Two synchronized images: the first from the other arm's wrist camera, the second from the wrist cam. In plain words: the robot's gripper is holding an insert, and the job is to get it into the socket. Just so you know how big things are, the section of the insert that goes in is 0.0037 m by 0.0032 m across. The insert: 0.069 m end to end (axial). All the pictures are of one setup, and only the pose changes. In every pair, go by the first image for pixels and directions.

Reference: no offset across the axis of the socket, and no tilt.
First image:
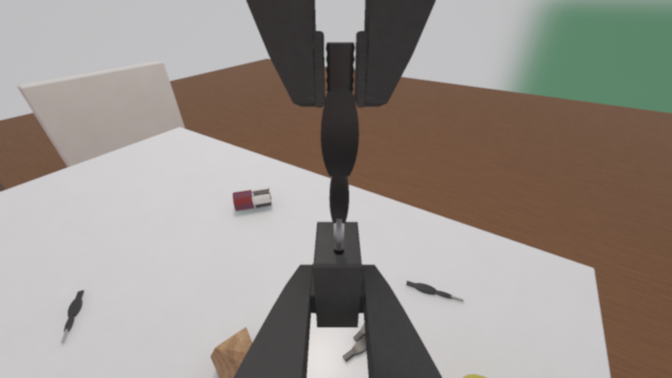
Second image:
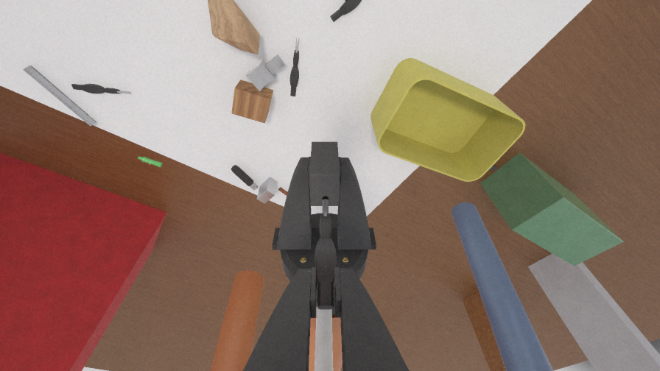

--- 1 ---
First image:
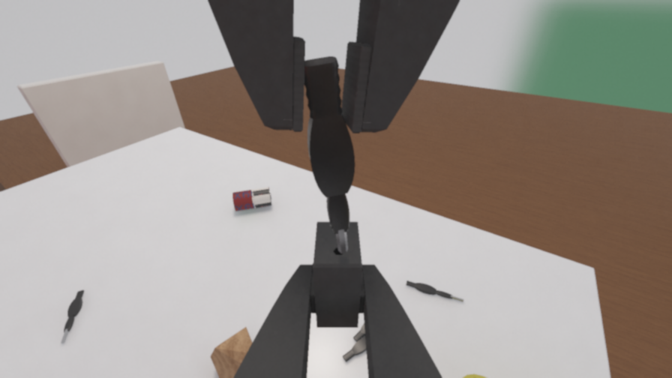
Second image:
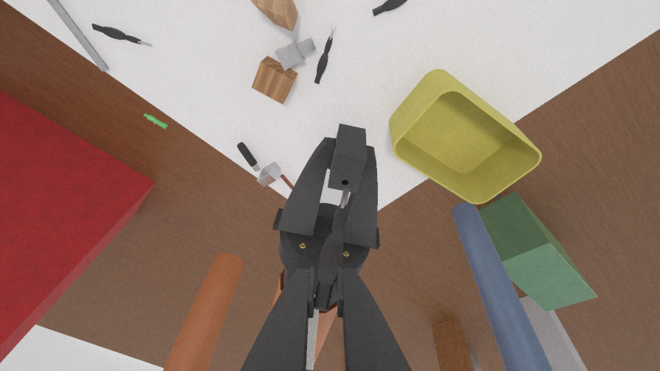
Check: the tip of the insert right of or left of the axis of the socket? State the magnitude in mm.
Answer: right, 1.6 mm
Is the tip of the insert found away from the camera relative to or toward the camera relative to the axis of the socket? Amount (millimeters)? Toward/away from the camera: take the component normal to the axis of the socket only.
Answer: toward, 2.2 mm
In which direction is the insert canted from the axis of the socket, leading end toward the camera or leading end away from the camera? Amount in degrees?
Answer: away, 14.3 deg
